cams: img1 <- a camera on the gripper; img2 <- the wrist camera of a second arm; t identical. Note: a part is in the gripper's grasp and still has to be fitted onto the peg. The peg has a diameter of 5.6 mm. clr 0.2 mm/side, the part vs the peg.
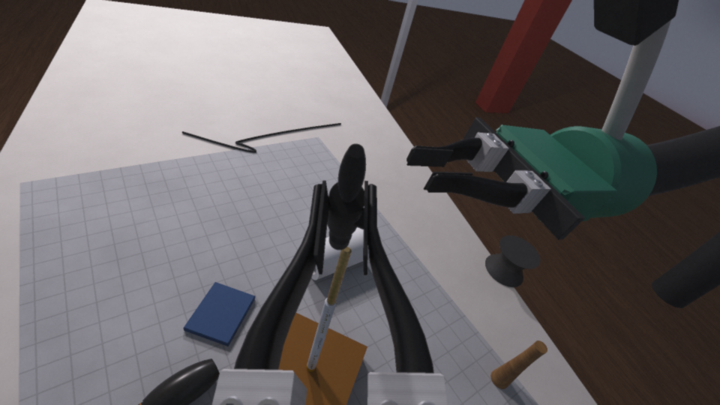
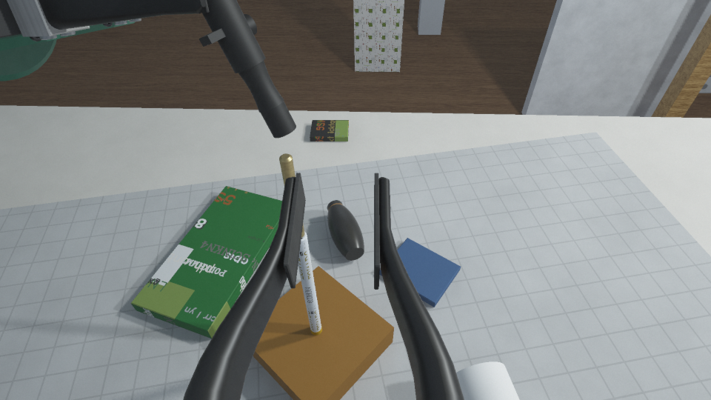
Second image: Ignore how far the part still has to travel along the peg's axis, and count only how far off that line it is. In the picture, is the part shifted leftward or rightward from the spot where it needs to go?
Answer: It's shifted rightward.

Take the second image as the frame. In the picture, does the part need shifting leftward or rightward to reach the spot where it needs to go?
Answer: It needs shifting leftward.

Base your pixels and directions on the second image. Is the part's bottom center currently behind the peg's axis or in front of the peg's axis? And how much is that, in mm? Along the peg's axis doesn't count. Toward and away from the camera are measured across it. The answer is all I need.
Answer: 5 mm behind

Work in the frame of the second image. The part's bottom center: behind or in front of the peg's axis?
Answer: behind

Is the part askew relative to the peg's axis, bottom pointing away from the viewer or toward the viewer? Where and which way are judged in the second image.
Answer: toward

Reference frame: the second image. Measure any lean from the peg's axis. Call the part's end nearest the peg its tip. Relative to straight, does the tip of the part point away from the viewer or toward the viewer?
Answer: toward
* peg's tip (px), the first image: (346, 249)
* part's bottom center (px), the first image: (339, 240)
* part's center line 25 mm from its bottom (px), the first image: (342, 225)
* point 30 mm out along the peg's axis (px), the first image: (358, 209)
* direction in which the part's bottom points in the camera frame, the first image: [-0.10, 0.36, 0.93]
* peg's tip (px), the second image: (285, 156)
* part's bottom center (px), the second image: (285, 132)
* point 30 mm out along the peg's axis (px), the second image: (274, 94)
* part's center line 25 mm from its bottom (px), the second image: (255, 75)
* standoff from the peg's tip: 8 mm
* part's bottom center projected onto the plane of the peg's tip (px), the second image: (287, 147)
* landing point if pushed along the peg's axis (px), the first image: (336, 250)
